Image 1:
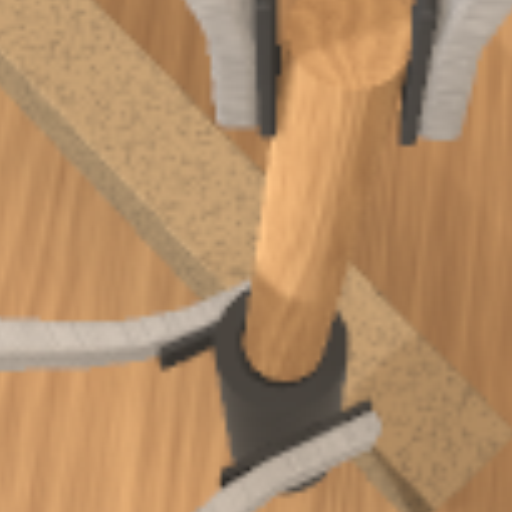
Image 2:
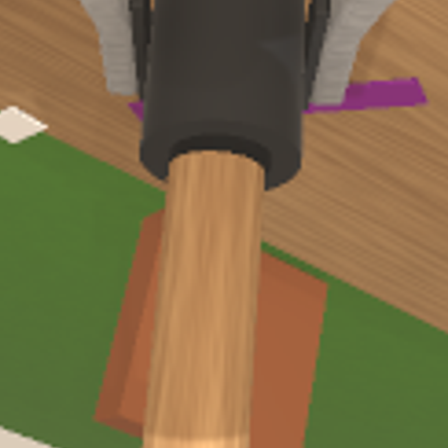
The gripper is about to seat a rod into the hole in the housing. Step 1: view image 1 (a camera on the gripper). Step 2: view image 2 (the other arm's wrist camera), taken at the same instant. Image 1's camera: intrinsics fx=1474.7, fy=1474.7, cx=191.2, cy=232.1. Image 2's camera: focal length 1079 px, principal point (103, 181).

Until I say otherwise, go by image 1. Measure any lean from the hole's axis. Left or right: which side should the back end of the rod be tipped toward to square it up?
Left
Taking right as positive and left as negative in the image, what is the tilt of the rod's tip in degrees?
-4°
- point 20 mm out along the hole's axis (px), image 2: (210, 319)
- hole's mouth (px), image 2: (219, 160)
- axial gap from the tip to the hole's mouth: 1.3 mm
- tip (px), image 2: (216, 170)
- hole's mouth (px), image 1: (280, 344)
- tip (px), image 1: (284, 342)
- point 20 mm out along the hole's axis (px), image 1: (279, 297)
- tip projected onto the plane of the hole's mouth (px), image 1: (284, 345)
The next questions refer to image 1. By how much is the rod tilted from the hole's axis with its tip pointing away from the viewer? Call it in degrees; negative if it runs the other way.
-1
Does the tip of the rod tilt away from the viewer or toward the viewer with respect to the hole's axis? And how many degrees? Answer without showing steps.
toward, 1°
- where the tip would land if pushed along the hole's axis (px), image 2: (217, 161)
